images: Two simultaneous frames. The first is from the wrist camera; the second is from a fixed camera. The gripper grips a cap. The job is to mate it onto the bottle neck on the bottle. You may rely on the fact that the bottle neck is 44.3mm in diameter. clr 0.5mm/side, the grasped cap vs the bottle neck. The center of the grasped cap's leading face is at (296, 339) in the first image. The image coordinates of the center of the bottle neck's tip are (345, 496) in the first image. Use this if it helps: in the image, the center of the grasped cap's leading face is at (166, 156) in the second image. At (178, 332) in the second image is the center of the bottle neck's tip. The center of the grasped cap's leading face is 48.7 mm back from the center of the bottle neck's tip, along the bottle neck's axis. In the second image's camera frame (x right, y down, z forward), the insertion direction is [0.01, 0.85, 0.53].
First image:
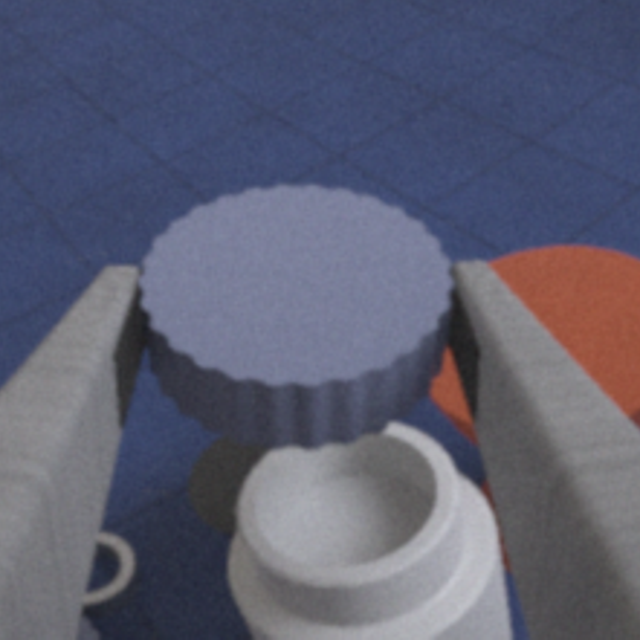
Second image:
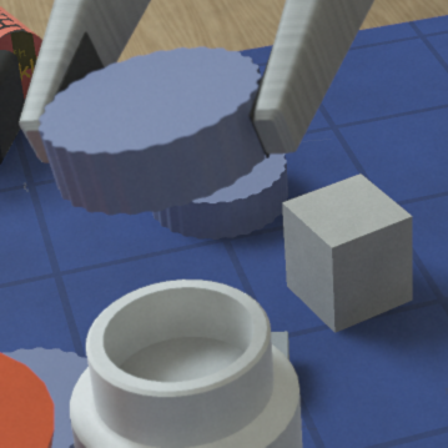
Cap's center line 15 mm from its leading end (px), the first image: (295, 275)
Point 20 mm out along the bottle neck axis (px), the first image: (327, 434)
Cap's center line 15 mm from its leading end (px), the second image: (149, 97)
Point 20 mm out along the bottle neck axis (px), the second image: (171, 265)
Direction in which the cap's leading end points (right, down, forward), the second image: [0.18, 0.87, 0.47]
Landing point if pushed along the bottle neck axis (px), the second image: (183, 325)
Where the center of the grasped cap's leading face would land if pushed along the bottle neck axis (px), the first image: (344, 506)
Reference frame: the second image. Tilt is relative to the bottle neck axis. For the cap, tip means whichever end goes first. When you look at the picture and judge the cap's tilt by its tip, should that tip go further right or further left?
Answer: The tip should go further left.
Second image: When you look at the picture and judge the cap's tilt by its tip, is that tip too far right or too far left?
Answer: The tip is too far right.
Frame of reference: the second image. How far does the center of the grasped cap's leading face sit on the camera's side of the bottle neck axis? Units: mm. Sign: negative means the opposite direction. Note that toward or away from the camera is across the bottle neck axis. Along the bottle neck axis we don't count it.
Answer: -2.4
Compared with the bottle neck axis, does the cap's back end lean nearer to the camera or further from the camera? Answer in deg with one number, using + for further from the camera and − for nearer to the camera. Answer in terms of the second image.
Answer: 6
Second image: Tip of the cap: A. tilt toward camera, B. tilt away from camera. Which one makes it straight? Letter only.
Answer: B
